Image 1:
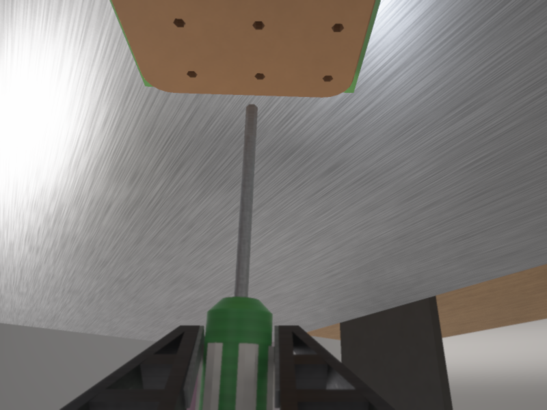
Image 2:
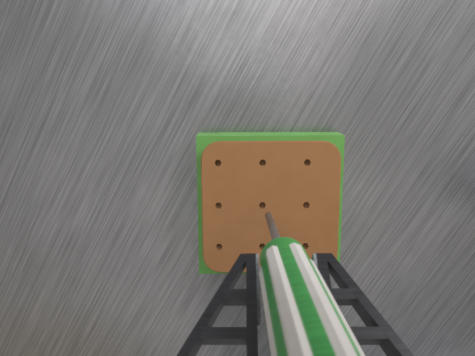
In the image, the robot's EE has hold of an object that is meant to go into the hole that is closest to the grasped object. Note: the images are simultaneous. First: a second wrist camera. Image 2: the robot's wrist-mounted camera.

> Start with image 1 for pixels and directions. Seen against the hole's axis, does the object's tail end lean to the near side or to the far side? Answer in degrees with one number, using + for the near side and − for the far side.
0
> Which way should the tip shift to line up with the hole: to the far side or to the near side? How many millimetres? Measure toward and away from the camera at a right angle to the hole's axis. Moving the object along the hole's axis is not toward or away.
Near side, 1.9 mm
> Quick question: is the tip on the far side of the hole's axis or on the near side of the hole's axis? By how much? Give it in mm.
Far side, 1.9 mm
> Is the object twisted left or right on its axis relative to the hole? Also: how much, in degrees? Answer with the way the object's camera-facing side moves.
Hard to tell from this view: somewhere between 12 degrees left and 16 degrees right. I'd look again from closer, or from another side.
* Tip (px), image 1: (251, 106)
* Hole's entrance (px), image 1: (258, 25)
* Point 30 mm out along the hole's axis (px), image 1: (253, 110)
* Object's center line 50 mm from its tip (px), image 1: (241, 287)
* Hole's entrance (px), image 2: (262, 205)
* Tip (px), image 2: (268, 214)
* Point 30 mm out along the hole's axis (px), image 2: (267, 220)
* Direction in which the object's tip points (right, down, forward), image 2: [0.00, -0.15, 0.99]
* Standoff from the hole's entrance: 27.5 mm
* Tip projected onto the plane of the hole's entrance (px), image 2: (263, 201)
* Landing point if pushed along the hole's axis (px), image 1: (256, 30)
